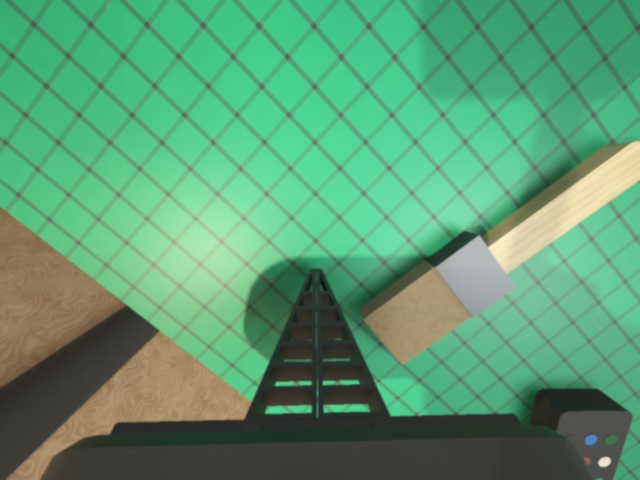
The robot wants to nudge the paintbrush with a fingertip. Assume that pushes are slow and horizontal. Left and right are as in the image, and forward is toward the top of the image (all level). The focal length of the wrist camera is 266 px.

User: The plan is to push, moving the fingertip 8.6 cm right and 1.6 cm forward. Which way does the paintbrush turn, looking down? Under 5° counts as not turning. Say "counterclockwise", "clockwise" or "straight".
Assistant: straight

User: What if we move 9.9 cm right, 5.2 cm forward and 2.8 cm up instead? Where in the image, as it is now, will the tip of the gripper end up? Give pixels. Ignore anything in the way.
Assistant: (573, 167)

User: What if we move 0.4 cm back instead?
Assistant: (316, 280)

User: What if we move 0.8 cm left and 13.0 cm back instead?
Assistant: (303, 471)

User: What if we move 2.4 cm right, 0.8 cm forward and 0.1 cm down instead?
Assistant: (362, 258)

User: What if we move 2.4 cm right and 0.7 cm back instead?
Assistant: (361, 286)
